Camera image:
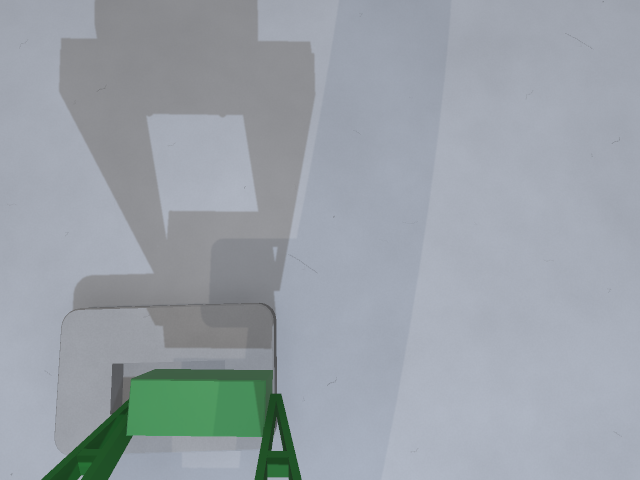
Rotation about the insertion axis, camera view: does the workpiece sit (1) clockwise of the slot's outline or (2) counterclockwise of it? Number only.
1
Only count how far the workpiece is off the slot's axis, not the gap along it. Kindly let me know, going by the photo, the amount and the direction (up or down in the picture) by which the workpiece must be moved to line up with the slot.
Down, 1.6 mm
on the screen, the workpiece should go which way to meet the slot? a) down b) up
a
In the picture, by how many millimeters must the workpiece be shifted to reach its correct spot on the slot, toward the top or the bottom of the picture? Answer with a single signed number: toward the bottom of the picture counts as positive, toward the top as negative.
+1.6 mm
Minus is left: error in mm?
25.6 mm
